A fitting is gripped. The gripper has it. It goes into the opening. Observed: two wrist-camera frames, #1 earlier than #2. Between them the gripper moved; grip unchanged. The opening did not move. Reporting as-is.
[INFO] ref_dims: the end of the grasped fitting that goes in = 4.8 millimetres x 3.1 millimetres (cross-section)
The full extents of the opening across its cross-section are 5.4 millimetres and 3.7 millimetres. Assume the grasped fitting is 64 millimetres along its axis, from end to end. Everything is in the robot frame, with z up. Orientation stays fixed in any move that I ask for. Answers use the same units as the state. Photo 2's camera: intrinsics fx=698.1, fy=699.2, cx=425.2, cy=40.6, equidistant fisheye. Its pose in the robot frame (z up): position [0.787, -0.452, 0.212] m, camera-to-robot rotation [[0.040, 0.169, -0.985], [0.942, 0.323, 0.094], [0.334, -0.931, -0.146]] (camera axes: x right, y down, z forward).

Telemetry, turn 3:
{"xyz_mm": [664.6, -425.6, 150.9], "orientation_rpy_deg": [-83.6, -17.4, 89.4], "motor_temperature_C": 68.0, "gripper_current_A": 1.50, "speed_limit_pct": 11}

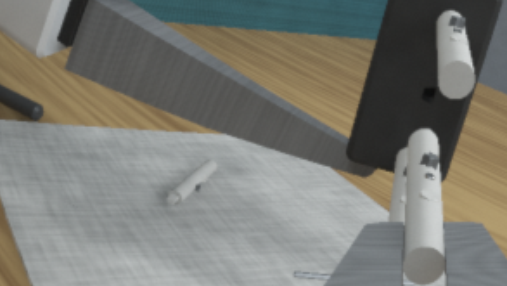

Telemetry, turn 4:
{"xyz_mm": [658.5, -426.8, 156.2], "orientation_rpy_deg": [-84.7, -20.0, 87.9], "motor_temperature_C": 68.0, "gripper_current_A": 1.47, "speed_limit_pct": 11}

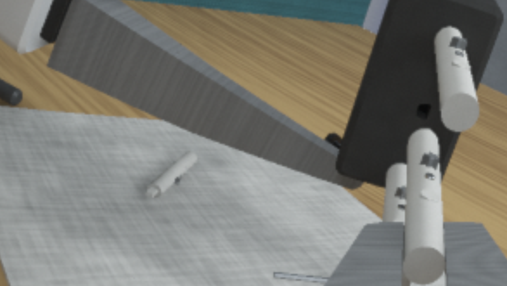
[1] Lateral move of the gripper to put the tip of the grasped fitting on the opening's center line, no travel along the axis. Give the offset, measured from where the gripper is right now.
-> [0.0, 0.2, 0.0]
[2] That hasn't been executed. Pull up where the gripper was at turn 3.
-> [664.6, -425.6, 150.9]
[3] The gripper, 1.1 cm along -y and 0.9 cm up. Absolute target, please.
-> [658.5, -437.8, 165.2]
